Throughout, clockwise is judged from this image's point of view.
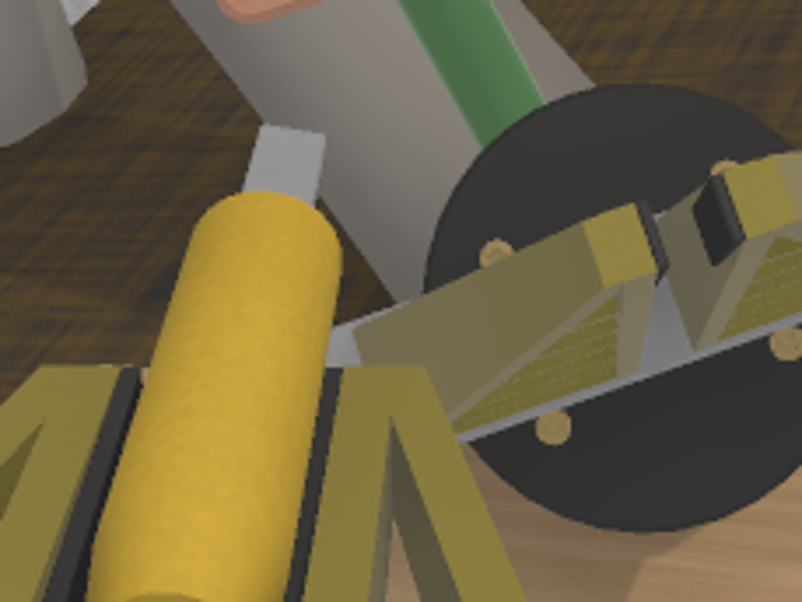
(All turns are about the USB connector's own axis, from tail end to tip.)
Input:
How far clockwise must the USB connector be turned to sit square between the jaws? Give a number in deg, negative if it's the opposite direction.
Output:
-11
